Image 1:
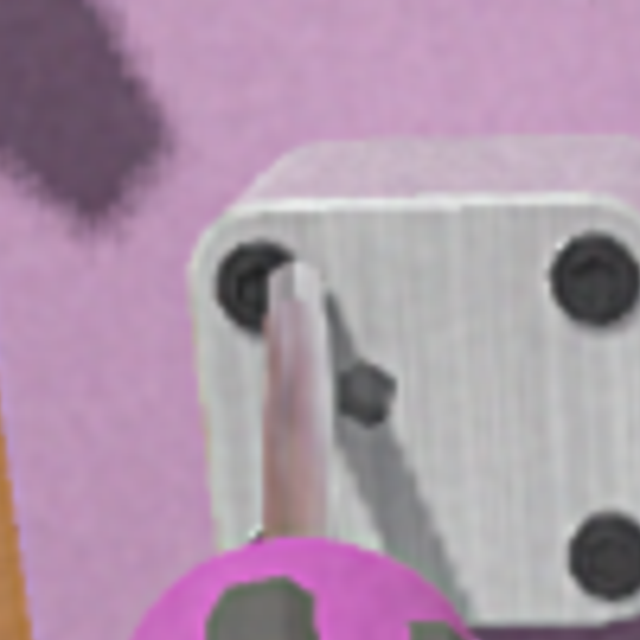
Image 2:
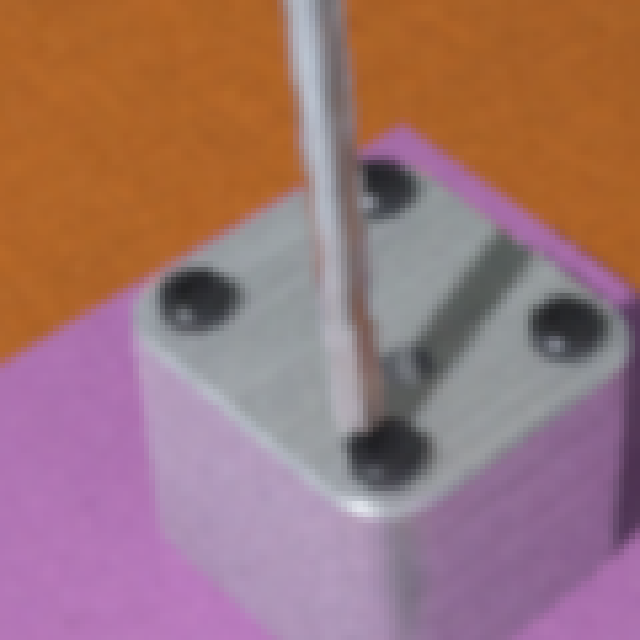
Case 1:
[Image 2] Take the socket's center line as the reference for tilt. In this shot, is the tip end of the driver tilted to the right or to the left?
It's tilted to the right.

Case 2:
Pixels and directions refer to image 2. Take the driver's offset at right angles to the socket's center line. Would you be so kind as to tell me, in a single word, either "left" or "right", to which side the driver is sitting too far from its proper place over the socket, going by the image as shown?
left

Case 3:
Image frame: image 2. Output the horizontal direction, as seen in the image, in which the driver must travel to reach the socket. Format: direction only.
right

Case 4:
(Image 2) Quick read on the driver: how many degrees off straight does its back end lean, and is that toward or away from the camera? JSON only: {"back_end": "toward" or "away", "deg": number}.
{"back_end": "away", "deg": 10}

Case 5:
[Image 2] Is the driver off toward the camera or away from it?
toward
